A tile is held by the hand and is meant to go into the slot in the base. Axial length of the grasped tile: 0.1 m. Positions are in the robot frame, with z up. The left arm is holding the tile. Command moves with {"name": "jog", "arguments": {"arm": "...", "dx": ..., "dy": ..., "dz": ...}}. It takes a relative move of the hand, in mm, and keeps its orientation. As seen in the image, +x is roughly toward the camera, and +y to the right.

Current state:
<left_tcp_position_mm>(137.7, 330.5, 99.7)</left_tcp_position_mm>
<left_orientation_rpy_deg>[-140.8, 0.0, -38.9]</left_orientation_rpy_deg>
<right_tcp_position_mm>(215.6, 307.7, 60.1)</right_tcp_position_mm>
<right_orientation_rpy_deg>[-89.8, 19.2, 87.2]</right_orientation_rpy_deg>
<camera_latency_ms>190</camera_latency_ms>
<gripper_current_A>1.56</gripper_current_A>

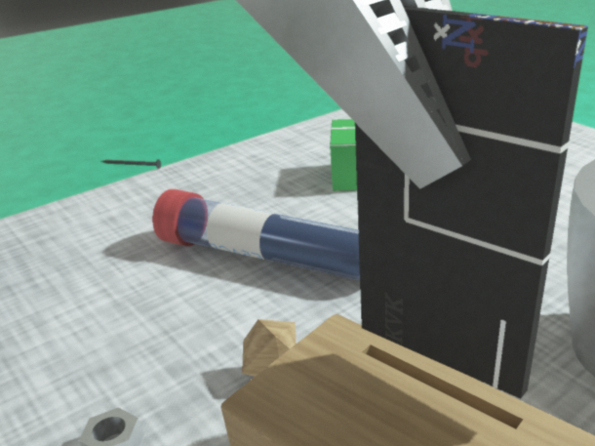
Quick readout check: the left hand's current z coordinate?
99.7 mm

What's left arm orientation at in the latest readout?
[-140.8, 0.0, -38.9]

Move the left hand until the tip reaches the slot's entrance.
{"name": "jog", "arguments": {"arm": "left", "dx": 0.0, "dy": 0.1, "dz": -11.5}}

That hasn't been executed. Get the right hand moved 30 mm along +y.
{"name": "jog", "arguments": {"arm": "right", "dx": 0.0, "dy": 30.0, "dz": 0.0}}
